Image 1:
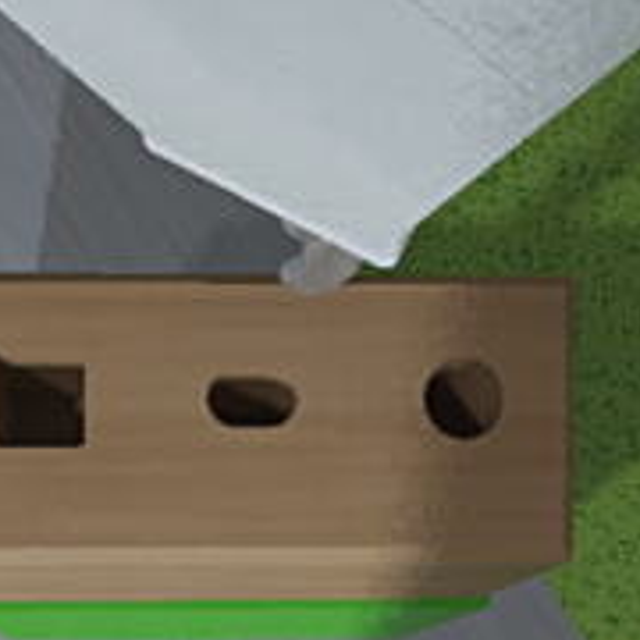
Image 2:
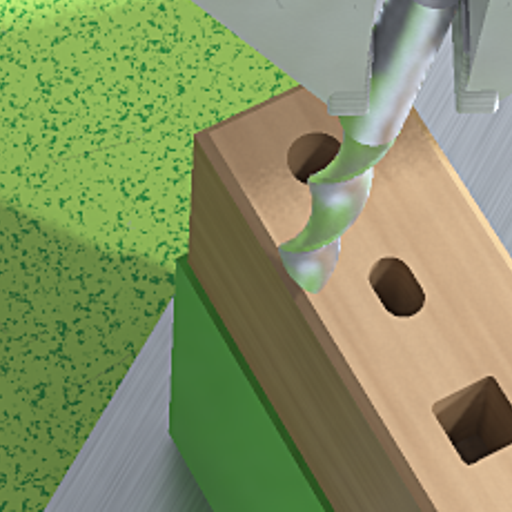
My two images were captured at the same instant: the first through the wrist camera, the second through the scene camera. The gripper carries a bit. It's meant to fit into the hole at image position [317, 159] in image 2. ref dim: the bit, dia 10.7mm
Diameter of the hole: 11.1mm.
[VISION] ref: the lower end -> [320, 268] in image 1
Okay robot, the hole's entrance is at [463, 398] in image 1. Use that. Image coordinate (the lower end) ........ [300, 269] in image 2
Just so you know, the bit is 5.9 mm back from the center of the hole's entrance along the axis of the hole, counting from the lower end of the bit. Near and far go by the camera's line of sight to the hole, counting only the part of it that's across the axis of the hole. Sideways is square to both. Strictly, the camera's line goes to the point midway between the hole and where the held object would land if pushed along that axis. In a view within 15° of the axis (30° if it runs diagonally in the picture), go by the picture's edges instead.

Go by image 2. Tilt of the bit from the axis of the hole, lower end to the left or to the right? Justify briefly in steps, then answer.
Lower end at [300, 269]
50 mm back along its center line: [358, 142]
If it were straight, that would be at [315, 138]
The difference has a component of 42.9 px to the right
At about 6.06 px/mm, that's 42.9 / 6.06 = 7.1 mm
Its rear end leans asin(7.1 / 50) = 8° that way, so its lower end points to the left
So: Left

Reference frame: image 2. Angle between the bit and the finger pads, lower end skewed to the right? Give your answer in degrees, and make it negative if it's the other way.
-10

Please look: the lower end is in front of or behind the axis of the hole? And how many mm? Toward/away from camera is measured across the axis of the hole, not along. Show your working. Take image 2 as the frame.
Image 2: lower end at [300, 269], hole at [317, 159]
Image 1: lower end at [320, 268], hole at [463, 398]
Let g be the gap along the axis, d the offset away from image 2's camera, and s the offset to the right in image 2
s ≈ -0.7 mm
In image 2 it looks -19.7 mm out along the axis: 0.46 g + 0.89 d = -19.7
In image 1 it looks -25.2 mm across the axis (right is positive): 0.99 d + 0.14 s = -25.2
Solving: g = 6.2 mm, d = -25.4 mm
So: 25.4 mm in front

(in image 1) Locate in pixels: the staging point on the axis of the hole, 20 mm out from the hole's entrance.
[501, 357]

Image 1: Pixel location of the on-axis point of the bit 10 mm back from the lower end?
[323, 249]

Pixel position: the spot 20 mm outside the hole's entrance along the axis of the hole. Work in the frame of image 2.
[323, 107]

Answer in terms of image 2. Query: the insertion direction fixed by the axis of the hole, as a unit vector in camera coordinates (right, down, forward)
[-0.05, 0.52, 0.85]

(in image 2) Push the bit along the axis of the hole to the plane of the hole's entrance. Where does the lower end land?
[299, 283]

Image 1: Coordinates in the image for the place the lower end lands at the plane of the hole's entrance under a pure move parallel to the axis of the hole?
[315, 283]

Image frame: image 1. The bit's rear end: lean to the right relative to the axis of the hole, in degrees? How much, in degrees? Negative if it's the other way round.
0

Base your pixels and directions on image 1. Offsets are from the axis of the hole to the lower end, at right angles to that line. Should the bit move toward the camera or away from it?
toward
